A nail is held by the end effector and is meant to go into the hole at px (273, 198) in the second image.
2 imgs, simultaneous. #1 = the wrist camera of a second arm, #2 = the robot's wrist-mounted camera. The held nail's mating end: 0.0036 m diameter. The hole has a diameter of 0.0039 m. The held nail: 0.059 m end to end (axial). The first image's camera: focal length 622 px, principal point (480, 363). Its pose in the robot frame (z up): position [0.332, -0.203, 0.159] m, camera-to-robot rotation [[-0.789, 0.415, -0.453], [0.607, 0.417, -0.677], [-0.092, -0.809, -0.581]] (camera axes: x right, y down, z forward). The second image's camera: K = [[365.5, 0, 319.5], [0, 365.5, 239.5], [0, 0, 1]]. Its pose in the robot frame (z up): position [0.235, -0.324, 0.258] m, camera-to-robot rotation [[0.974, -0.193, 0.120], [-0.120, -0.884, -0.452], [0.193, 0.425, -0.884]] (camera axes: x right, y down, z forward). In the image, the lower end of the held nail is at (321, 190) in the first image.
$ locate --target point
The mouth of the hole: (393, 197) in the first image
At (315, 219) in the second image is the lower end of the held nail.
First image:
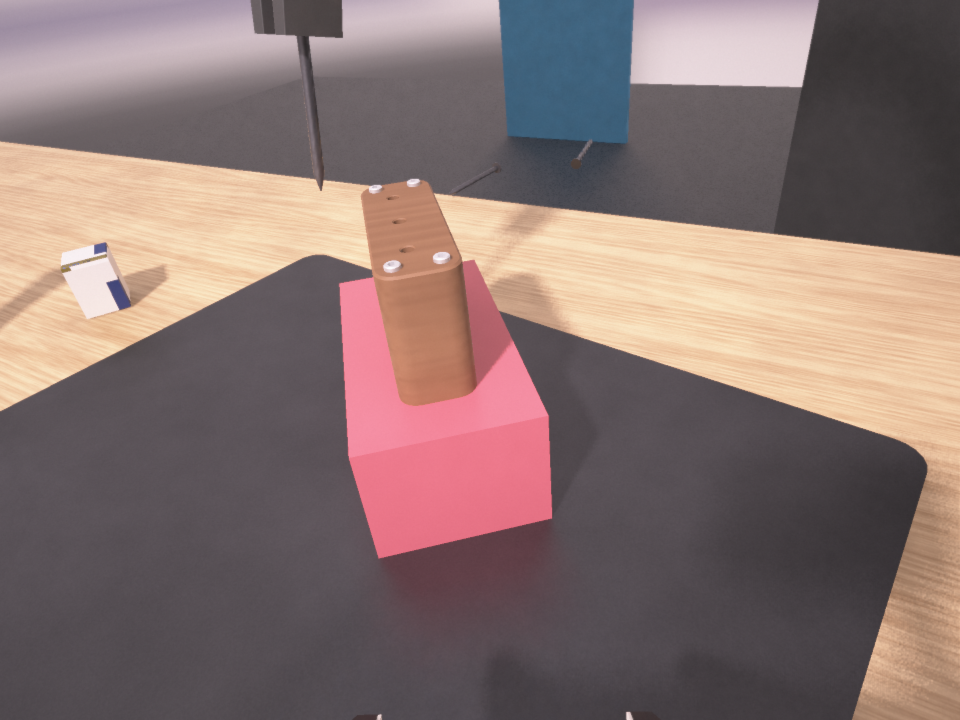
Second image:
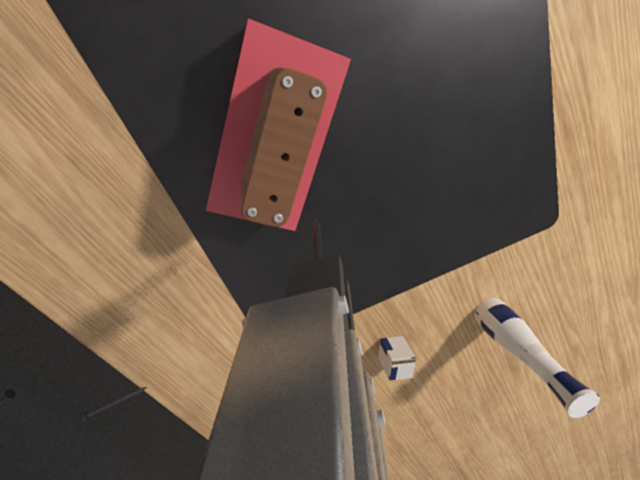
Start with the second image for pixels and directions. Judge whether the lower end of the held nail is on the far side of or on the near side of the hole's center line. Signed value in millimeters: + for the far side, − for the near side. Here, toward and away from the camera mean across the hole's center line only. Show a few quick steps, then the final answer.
The second image: tip at (315, 219), hole at (273, 198)
The first image: tip at (321, 190), hole at (393, 197)
Let g be the gap along the axis, d the offset away from the second image's camera, and s the offset to the right in the second image
s ≈ 16.3 mm
In the second image it looks 14.7 mm out along the axis: 0.33 g + 0.93 d - 0.13 s = 14.7
In the first image it looks 5.5 mm out along the axis: 0.94 g + 0.27 d - 0.21 s = 5.5
Solving: g = 4.8 mm, d = 16.4 mm
=> 16.4
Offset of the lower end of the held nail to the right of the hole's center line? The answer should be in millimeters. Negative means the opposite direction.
16.3
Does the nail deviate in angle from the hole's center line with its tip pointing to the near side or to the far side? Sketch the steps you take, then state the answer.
Tip at (315, 219)
30 mm back along its center line: (317, 253)
If it were straight, that would be at (328, 245)
The difference has a component of 3.5 px to the far side
At about 2.03 px/mm, that's 3.5 / 2.03 = 1.7 mm
Its back end leans asin(1.7 / 30) = 3° that way, so its tip points to the near side
=> Near side
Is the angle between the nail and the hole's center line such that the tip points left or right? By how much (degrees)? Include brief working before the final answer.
Tip at (315, 219)
30 mm back along its center line: (317, 253)
If it were straight, that would be at (328, 245)
The difference has a component of 12.7 px left
At about 2.32 px/mm, that's 12.7 / 2.32 = 5.5 mm
Its back end leans asin(5.5 / 30) = 11° that way, so its tip points right
=> Right, 11 deg
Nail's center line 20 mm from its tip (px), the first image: (313, 126)
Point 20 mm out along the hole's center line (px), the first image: (382, 136)
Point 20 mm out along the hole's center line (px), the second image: (276, 213)
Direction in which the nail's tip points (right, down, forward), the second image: [-0.04, -0.53, 0.85]
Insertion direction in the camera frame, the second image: [-0.19, -0.43, 0.88]
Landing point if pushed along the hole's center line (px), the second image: (314, 216)
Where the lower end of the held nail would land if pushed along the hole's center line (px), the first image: (324, 204)
